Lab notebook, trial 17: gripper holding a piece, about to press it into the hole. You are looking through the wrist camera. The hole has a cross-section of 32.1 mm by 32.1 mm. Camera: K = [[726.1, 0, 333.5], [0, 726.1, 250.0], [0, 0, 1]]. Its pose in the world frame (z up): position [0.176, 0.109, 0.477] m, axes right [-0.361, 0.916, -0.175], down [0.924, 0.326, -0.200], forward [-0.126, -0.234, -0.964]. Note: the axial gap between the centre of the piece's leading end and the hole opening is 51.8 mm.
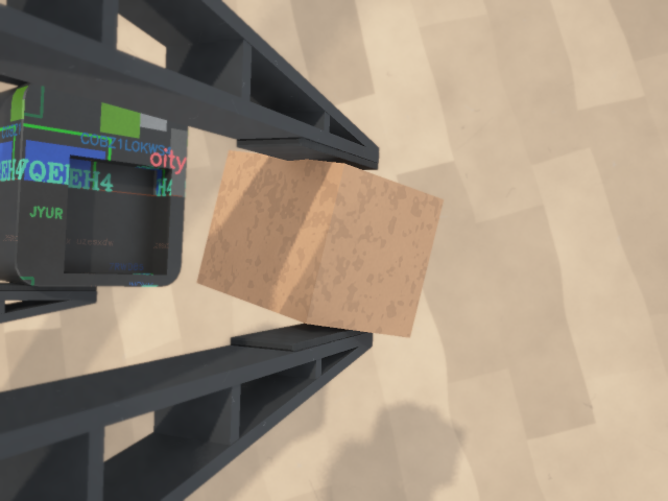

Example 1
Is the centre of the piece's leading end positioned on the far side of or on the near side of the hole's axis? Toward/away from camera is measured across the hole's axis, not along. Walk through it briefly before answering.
Leading end at [265, 229], hole at [121, 218]
Gap along the axis ≈ 51.8 mm
Pushed straight in, it lands at [153, 228]
Its miss has a component of 32.0 px to the far side
Scale that way ≈ 3.08 px/mm
Offset = 32.0 / 3.08 = 10.4 mm
=> far side
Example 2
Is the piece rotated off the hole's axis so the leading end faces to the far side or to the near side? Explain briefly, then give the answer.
If it were straight, the piece would be seen about 40° from end-on
It's seen about 38° from end-on
Its tail end leans 40 - 38 = 2° to the near side, so its leading end points to the far side
=> far side
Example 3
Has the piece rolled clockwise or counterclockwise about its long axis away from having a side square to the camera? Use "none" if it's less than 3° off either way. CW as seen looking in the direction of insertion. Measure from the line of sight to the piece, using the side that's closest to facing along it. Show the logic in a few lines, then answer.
Across its leading end, its midline runs from [250, 291] to [280, 167]
Square to the camera, that would run from [250, 291] to [280, 167]
So it's rolled about 0°
=> none
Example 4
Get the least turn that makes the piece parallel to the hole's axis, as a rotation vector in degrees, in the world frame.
[0, -5, 7]
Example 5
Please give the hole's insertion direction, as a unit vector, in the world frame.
[0.14, -0.82, -0.55]
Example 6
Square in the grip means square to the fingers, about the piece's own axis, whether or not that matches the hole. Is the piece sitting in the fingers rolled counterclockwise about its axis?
no
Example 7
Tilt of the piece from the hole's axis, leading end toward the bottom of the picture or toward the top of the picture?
up
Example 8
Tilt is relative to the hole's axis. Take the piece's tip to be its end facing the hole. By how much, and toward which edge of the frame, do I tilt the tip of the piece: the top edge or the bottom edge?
8° toward the bottom edge
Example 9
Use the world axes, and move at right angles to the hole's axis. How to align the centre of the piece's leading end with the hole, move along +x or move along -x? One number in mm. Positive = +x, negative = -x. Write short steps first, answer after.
Move toward the bottom of the picture ≈ -3.0 mm, along [0.92, 0.32, -0.24]
Move to the far side ≈ -10.4 mm, along [-0.37, 0.47, -0.80]
x: -3.0 × 0.92 + -10.4 × -0.37 = 1.1 mm
=> 1.1
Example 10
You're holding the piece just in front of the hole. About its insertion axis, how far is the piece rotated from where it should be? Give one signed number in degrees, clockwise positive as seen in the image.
+7°
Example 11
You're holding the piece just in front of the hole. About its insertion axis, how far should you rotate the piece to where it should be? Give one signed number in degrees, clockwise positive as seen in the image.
-7°
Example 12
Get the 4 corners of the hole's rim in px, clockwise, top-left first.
[69, 154], [172, 168], [166, 275], [63, 273]
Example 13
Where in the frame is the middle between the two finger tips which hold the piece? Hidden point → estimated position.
[348, 246]
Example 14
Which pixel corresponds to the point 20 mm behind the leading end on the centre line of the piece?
[318, 242]
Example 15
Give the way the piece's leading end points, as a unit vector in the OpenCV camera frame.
[-0.67, -0.16, 0.73]
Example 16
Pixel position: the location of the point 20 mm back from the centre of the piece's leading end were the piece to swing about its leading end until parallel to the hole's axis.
[321, 230]
